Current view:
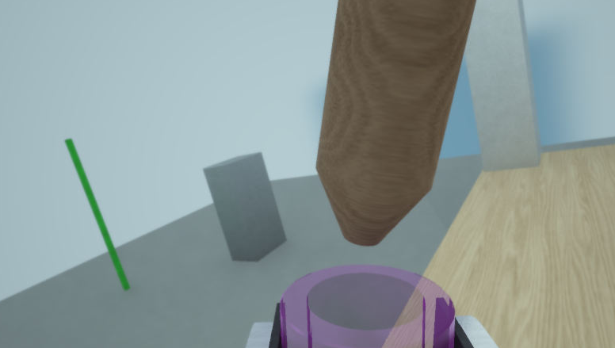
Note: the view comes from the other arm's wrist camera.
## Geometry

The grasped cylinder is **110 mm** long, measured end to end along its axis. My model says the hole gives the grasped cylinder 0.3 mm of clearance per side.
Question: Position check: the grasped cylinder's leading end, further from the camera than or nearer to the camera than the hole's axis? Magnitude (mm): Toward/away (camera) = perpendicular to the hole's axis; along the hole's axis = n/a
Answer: Further, 5 mm
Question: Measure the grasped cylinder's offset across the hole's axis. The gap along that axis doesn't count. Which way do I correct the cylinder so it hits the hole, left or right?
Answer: right
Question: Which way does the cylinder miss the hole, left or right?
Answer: left
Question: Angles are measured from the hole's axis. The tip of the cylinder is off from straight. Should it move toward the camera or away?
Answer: toward
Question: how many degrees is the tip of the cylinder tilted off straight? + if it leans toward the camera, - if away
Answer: -7.0°
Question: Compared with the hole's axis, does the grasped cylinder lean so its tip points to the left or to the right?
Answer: Left
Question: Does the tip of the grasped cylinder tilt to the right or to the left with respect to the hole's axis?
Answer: Left
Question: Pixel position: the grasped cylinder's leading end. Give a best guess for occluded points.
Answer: [361, 237]
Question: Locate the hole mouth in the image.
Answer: [364, 296]
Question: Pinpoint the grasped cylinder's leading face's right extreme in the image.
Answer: [380, 240]
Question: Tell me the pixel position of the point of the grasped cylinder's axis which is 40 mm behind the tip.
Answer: [397, 43]
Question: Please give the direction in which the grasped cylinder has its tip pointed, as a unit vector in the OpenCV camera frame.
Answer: [-0.14, 0.95, 0.29]
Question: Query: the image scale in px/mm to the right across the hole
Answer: 4.8
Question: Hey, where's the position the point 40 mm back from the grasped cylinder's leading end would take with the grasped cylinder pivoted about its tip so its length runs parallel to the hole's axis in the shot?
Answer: [359, 45]
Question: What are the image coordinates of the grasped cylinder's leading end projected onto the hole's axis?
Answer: [364, 244]
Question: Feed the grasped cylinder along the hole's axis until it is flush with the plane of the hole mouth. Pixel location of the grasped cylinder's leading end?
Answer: [361, 287]
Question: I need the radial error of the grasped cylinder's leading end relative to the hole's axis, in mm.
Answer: 5 mm
